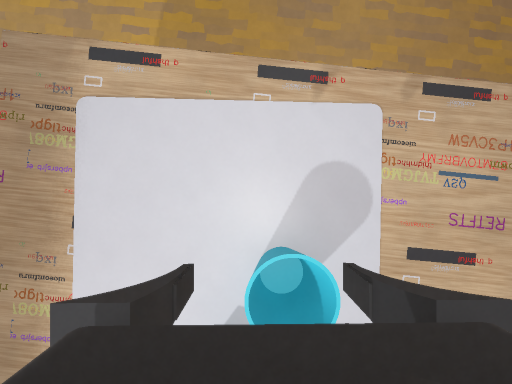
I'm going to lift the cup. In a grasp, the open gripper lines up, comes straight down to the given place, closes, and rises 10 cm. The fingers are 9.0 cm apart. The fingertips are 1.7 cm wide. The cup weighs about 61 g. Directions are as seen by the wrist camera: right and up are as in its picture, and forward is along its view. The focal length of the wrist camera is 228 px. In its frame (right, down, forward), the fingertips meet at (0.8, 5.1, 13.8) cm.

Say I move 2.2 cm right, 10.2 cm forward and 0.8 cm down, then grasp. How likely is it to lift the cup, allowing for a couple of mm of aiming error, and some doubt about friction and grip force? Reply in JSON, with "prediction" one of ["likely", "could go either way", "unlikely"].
{"prediction": "could go either way"}
